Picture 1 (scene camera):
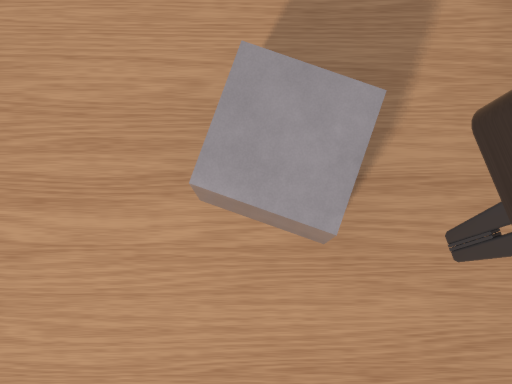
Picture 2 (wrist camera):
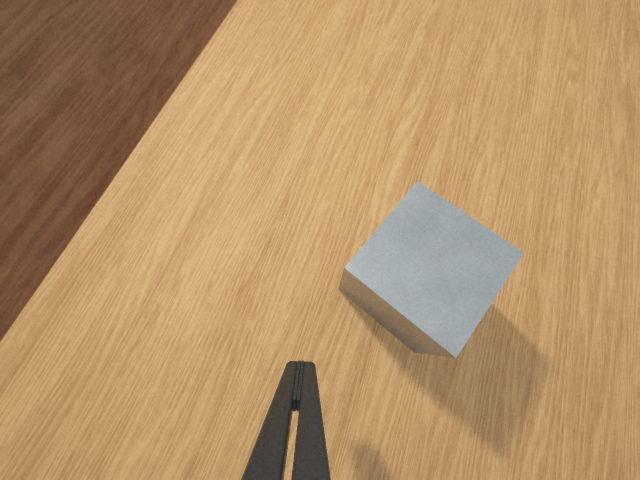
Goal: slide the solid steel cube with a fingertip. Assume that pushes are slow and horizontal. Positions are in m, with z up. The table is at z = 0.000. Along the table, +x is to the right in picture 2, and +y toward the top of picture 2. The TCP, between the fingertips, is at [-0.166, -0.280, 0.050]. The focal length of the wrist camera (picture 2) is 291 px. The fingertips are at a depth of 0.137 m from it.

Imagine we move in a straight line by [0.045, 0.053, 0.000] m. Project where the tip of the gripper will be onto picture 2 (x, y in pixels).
[387, 256]

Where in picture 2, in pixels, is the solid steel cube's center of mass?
[415, 274]

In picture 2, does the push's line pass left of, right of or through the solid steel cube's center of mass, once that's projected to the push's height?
Left of it

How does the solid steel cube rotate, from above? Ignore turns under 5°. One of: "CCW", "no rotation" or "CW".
CW

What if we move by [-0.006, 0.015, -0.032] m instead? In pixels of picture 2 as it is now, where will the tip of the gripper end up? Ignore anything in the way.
[296, 333]

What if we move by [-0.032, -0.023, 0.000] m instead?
[227, 421]
